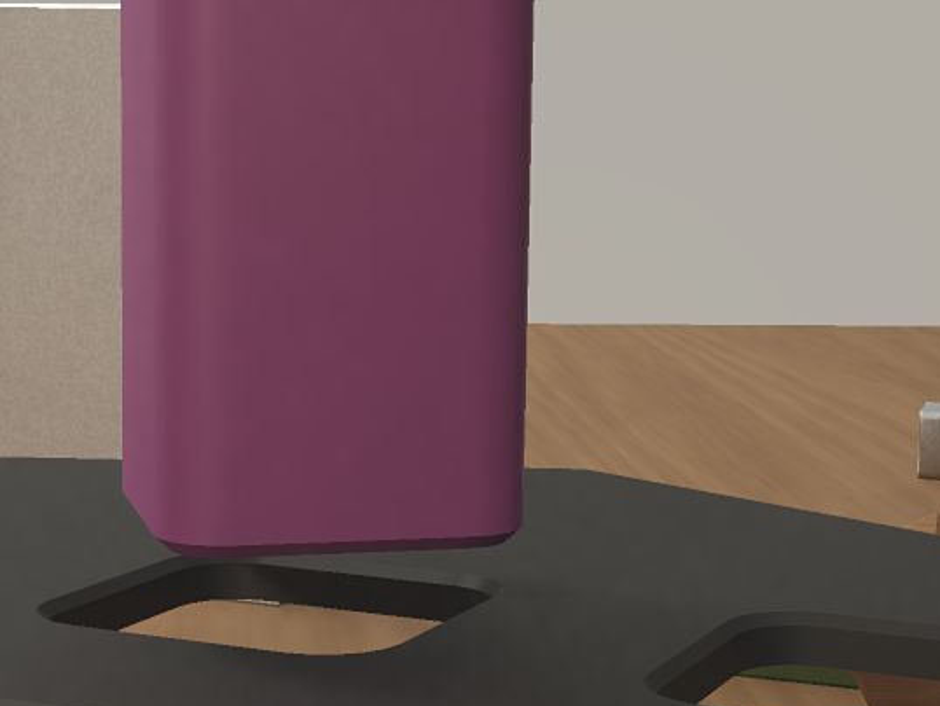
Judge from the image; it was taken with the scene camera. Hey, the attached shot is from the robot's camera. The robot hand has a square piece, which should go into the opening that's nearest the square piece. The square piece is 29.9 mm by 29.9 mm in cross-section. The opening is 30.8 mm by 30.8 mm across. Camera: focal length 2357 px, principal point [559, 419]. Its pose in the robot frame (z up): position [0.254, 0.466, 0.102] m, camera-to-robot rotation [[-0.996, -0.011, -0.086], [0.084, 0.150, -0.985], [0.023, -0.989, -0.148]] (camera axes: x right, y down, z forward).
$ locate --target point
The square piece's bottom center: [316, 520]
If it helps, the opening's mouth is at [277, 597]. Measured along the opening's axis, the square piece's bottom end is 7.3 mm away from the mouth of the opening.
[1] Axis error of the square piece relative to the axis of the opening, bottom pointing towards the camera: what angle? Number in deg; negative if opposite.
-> 0
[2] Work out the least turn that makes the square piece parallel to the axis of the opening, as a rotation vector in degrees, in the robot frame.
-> [0, 0, 0]
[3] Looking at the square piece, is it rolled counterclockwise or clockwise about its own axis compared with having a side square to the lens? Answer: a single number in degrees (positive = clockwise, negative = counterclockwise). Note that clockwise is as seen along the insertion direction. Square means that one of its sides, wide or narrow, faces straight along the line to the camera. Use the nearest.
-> -12
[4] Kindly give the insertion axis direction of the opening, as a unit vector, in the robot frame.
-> [0.00, 0.00, -1.00]
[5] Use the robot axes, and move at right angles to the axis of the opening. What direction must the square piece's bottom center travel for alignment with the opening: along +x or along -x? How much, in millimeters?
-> +x, 3.4 mm
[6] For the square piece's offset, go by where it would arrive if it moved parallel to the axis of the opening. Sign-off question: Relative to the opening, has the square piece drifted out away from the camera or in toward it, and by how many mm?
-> In toward the camera, 2.9 mm
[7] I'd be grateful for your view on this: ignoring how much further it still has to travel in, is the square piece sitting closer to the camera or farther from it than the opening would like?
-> closer
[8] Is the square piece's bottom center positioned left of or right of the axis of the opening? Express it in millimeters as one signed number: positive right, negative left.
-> +3.3
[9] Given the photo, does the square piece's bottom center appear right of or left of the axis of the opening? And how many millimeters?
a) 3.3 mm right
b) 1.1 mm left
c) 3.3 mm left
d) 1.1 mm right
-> a
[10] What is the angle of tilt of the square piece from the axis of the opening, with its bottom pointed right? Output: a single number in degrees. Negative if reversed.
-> 0
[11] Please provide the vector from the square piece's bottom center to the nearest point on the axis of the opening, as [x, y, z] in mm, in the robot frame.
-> [3.4, -2.8, 0.0]
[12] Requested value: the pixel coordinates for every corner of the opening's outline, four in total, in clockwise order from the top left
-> [20, 615], [211, 547], [513, 581], [357, 657]
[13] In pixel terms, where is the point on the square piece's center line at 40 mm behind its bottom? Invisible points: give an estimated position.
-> [320, 37]
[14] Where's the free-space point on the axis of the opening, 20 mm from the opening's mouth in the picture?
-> [278, 365]
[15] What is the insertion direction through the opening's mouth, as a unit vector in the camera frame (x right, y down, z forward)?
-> [-0.02, 0.99, 0.15]
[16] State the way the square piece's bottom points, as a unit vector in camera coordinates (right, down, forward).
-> [-0.02, 0.99, 0.15]
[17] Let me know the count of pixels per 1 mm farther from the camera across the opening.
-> 2.6
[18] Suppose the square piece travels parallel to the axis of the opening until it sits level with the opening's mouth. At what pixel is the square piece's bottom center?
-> [316, 605]
